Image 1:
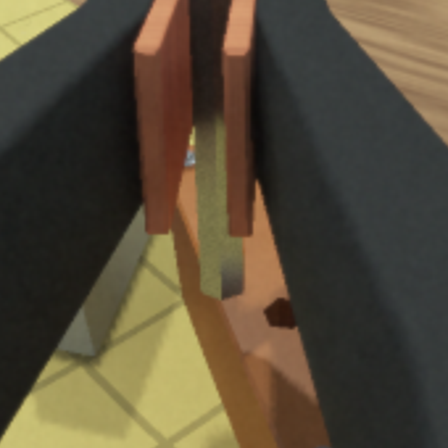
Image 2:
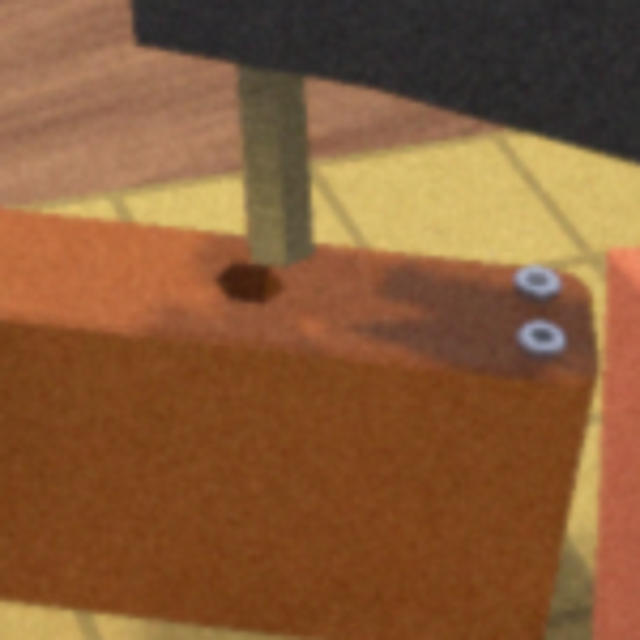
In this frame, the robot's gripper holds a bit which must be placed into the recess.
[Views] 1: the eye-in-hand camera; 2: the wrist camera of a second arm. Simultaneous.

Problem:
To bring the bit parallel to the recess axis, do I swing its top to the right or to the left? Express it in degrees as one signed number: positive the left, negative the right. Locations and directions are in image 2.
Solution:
-9
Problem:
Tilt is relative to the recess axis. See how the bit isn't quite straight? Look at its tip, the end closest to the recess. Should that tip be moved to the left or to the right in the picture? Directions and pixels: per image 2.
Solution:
Left
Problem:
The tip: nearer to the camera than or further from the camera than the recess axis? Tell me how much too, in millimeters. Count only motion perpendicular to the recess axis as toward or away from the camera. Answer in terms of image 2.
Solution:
9.1 mm nearer
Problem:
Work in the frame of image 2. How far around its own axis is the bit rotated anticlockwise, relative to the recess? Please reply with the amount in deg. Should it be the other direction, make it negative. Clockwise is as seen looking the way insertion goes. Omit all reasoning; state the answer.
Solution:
-19
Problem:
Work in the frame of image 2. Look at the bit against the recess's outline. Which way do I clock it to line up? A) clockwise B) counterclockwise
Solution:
B
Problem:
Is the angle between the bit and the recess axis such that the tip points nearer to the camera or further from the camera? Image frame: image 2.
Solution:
nearer
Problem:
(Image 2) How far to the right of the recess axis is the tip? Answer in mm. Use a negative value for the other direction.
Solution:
2.5
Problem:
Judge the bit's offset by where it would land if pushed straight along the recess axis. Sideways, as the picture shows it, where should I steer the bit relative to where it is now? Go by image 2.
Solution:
Further left
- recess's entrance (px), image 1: (285, 313)
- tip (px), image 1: (223, 288)
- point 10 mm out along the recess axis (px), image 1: (282, 267)
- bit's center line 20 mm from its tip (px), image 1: (218, 162)
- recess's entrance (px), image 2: (249, 283)
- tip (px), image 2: (280, 252)
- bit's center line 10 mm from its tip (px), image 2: (274, 155)
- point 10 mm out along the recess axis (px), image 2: (259, 198)
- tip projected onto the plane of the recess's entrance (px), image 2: (269, 347)
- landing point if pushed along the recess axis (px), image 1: (229, 339)
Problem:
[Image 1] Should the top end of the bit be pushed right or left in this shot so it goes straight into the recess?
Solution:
Left.
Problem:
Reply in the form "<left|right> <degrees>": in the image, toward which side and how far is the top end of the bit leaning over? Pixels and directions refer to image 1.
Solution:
right 3
